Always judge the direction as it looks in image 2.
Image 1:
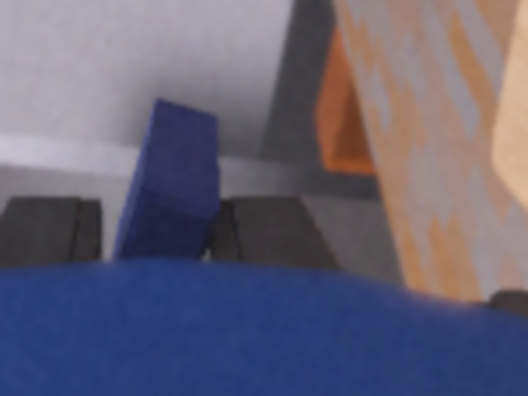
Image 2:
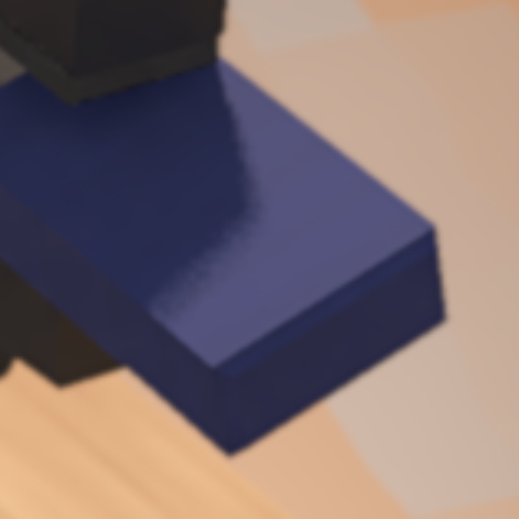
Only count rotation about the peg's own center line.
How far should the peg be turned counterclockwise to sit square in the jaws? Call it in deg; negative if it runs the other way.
-16
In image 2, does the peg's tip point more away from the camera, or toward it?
Toward
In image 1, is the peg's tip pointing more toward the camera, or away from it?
Away
